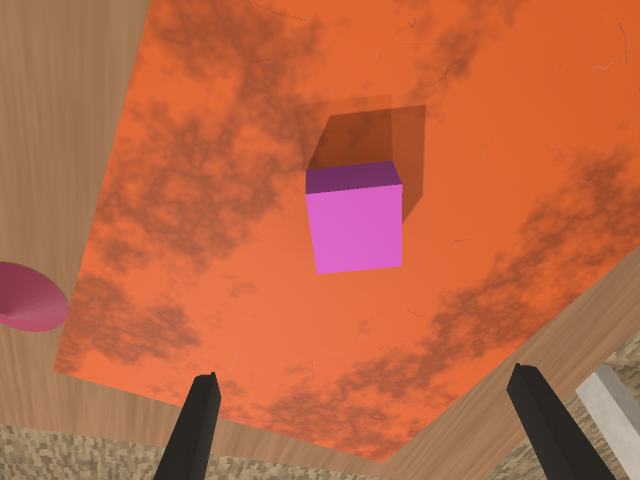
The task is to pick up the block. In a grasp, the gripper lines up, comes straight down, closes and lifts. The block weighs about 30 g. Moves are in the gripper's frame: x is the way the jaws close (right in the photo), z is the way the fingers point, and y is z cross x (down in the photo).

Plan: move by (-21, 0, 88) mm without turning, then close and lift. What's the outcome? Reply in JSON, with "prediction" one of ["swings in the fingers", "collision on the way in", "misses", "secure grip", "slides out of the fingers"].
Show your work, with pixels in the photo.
Open fingertips: (209, 211) and (379, 206)
Their height above the table: 9 mm
Way in: a finger hits the block at (386, 211).
Answer: {"prediction": "collision on the way in"}

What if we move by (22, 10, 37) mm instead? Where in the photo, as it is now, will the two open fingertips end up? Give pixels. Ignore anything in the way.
(309, 307) and (524, 301)

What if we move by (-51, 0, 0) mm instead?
(12, 390) and (304, 382)

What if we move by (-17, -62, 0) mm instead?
(51, 148) and (495, 135)

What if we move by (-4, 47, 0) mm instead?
(230, 478) and (462, 472)

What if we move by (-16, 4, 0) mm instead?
(158, 397) and (443, 388)

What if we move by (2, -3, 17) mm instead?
(235, 327) and (495, 319)
